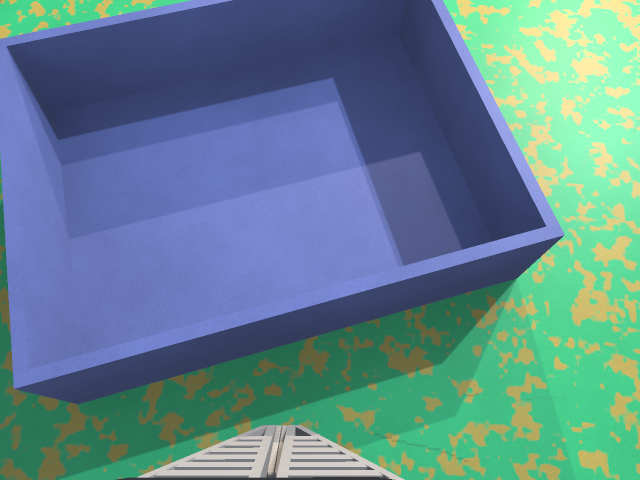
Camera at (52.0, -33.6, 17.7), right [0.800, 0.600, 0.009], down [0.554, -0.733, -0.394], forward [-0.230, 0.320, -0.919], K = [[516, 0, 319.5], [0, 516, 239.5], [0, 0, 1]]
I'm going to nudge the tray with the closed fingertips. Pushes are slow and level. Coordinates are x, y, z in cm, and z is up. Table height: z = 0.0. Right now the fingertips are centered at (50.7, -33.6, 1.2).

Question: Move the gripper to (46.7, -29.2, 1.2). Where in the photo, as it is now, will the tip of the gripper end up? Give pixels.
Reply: (270, 250)

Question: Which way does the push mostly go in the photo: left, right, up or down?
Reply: up

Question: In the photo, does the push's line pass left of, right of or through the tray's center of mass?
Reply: Through it

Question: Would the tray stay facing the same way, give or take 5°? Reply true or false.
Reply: true

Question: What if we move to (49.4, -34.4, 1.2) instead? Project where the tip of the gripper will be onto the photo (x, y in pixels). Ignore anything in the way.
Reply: (231, 429)

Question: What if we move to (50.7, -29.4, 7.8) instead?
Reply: (386, 248)

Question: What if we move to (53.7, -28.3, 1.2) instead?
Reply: (457, 351)

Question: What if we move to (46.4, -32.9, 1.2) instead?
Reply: (191, 331)

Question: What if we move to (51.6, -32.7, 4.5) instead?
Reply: (325, 417)
